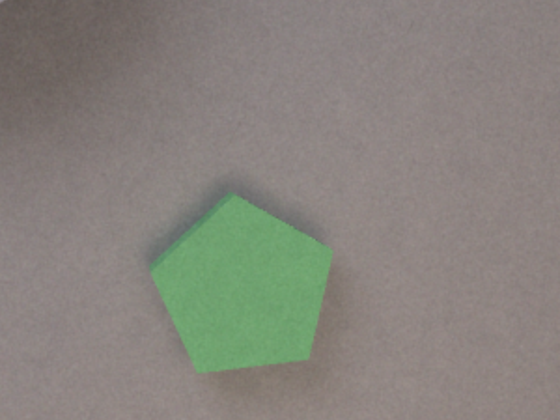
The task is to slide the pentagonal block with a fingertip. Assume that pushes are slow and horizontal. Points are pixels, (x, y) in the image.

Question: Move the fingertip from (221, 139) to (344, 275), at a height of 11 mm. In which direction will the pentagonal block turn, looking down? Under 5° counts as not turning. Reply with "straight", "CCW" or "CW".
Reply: CW
